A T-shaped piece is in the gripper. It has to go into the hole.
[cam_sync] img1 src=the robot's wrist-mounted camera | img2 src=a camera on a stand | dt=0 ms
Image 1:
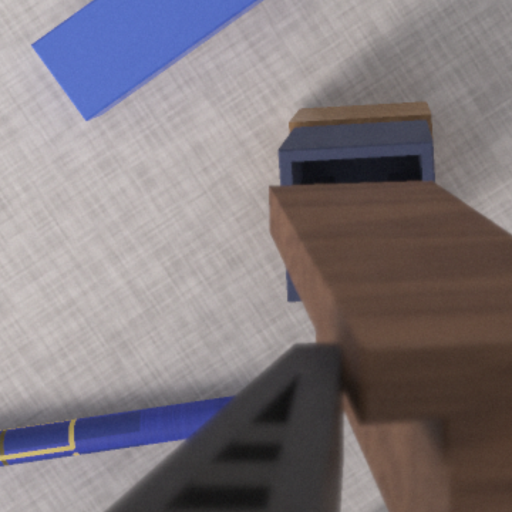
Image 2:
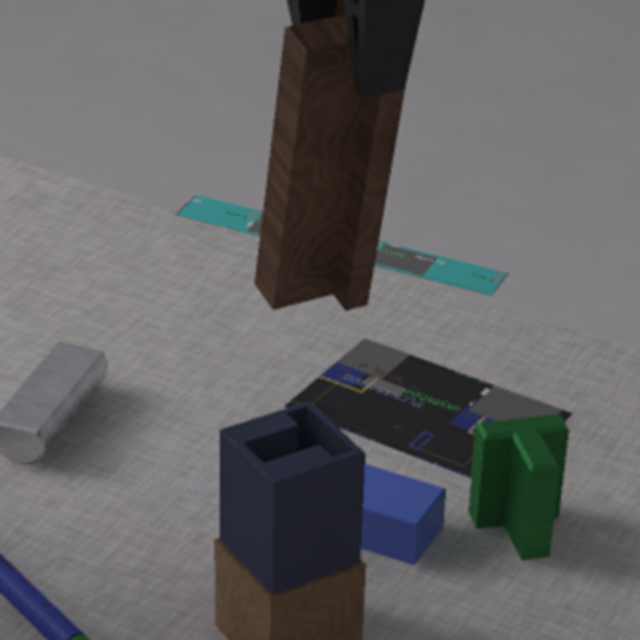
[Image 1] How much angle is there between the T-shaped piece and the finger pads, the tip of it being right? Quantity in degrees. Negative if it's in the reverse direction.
-11.0

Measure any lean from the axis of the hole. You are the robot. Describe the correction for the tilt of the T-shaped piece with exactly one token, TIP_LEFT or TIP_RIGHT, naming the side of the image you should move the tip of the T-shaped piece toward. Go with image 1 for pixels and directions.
TIP_RIGHT

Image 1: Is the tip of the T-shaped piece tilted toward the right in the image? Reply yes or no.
no

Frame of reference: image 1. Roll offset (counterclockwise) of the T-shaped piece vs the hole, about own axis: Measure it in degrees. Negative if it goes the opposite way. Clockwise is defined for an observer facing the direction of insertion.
-3.3

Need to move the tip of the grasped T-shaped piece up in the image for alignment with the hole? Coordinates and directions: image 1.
No

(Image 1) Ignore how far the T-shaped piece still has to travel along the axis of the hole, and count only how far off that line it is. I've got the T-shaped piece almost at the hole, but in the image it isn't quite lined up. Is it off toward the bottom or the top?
top
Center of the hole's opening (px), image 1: (359, 222)
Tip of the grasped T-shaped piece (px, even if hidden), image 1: (351, 264)
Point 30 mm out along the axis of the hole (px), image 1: (355, 256)
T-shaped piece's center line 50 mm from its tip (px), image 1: (424, 366)
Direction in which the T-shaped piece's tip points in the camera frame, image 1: [-0.19, -0.08, 0.98]
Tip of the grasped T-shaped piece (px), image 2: (304, 287)
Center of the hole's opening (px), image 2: (292, 440)
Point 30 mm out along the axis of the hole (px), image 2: (293, 350)
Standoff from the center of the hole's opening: 49 mm
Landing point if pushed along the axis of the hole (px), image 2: (301, 437)
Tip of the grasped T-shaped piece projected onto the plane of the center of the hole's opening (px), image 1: (359, 207)
